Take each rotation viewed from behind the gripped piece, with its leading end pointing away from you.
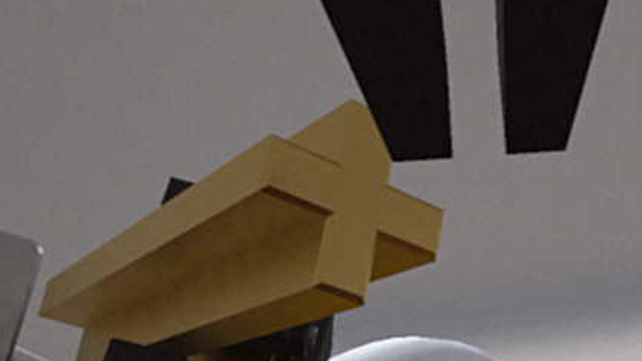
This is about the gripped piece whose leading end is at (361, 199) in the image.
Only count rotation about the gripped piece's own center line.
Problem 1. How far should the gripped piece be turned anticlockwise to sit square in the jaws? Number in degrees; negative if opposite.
5
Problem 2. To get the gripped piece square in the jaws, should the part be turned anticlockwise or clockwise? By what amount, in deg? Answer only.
Anticlockwise, 5 degrees
